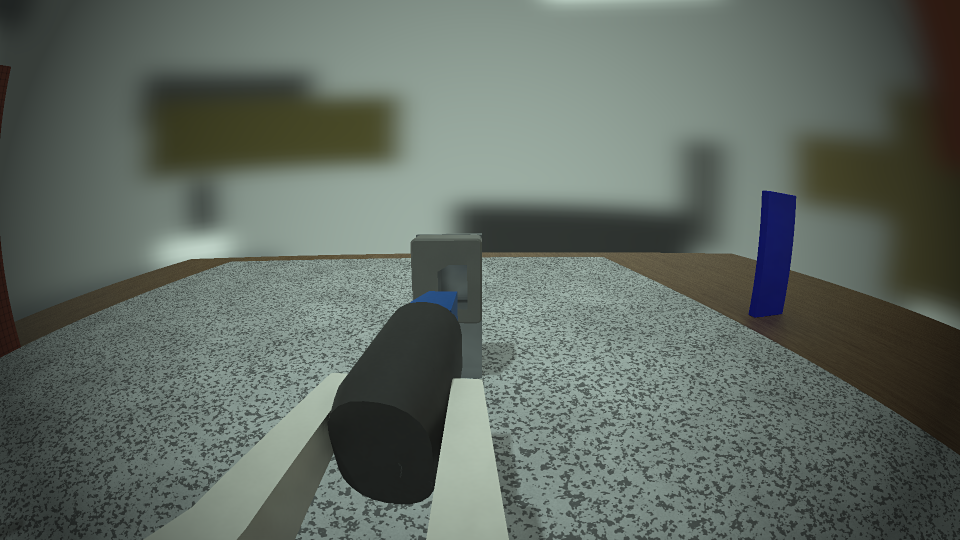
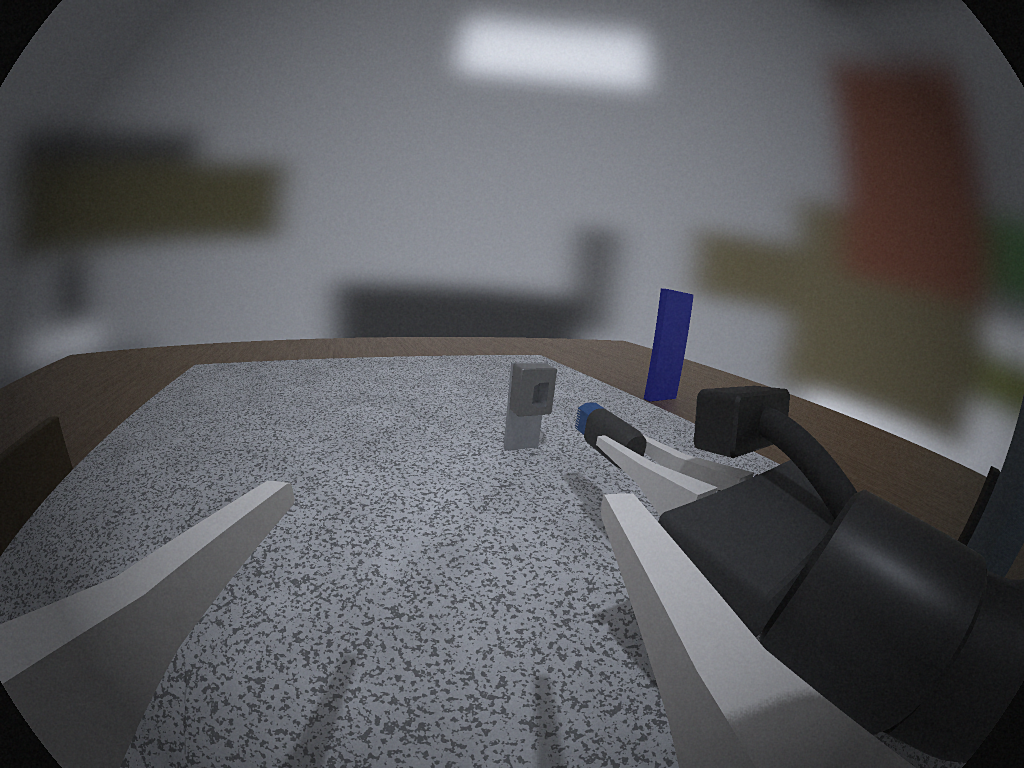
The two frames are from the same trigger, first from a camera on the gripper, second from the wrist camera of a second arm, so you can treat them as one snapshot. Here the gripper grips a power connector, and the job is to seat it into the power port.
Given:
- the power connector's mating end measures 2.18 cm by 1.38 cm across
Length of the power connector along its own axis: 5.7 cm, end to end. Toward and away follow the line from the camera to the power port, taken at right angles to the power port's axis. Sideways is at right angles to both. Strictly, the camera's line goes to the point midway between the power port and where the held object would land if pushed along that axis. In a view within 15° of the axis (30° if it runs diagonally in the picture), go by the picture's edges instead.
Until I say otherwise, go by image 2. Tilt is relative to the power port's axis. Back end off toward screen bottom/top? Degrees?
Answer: Toward screen bottom, 2°
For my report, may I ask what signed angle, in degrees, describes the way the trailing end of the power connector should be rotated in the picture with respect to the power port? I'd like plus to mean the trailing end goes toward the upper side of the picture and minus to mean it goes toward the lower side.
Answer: +2°
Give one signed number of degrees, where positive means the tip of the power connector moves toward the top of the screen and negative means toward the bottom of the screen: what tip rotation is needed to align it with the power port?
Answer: -2
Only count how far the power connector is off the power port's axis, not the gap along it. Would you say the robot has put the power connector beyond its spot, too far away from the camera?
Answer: No
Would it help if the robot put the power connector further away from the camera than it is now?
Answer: Yes
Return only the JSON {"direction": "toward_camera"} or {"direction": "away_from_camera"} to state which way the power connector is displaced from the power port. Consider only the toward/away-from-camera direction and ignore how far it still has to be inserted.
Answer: {"direction": "toward_camera"}
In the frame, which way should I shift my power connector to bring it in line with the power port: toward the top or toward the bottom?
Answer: bottom
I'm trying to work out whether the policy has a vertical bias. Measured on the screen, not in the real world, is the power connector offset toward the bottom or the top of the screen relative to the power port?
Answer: Top
